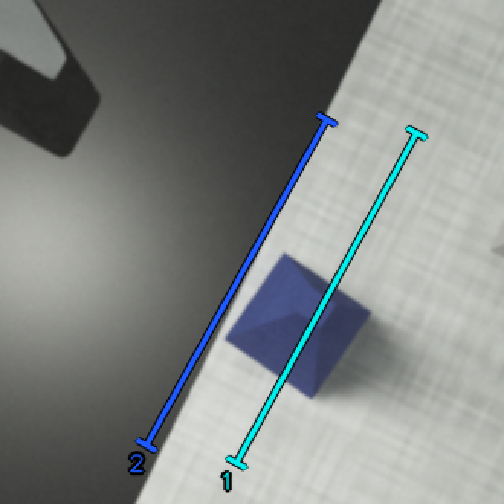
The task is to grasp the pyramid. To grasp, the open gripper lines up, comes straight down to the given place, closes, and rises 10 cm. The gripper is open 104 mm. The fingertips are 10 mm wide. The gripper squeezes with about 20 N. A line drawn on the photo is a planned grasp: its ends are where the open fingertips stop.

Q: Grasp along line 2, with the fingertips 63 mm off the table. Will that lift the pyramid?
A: No
